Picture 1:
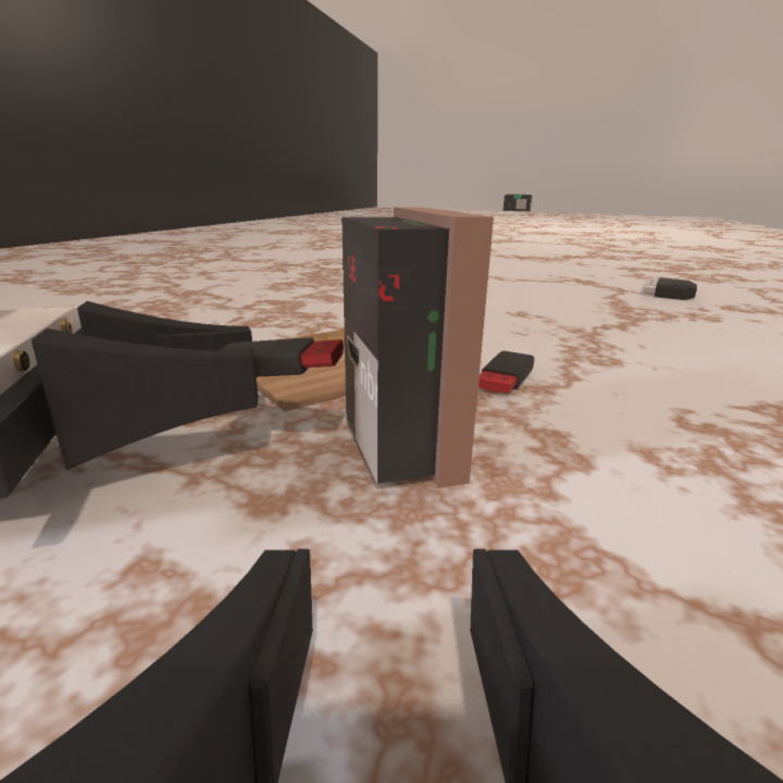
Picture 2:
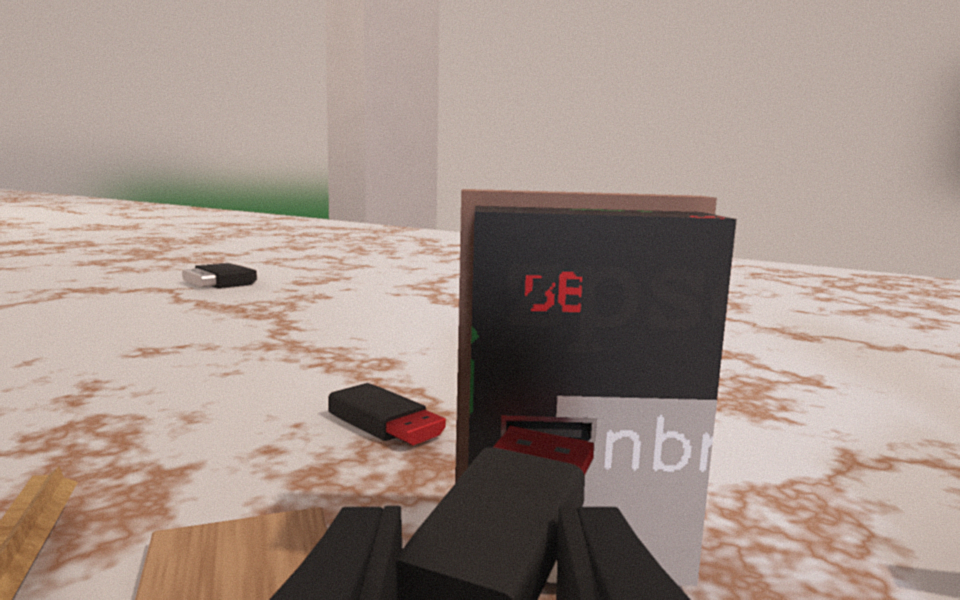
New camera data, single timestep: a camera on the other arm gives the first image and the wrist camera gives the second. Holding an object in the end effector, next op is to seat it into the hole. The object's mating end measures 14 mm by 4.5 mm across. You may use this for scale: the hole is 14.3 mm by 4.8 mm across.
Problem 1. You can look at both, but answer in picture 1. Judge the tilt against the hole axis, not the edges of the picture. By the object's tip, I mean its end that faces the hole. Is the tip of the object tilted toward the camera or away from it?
toward
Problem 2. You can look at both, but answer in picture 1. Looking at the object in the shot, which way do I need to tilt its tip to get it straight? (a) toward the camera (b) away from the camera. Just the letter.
b
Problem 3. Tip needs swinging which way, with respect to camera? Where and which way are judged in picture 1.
Away from the camera.
